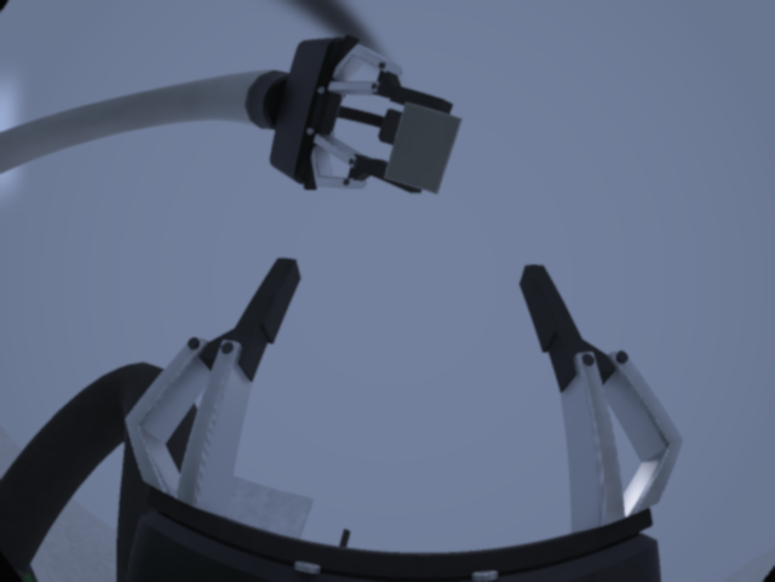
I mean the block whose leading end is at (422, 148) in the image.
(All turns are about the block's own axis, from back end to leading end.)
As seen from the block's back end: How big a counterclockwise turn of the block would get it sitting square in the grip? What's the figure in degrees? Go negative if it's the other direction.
2
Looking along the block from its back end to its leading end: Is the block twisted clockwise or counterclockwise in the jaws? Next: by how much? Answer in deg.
Clockwise, 2°
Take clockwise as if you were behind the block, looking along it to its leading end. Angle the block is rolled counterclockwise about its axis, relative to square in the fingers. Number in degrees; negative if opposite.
-2
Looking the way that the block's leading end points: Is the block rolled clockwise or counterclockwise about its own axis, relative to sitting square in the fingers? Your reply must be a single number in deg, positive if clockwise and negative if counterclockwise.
2
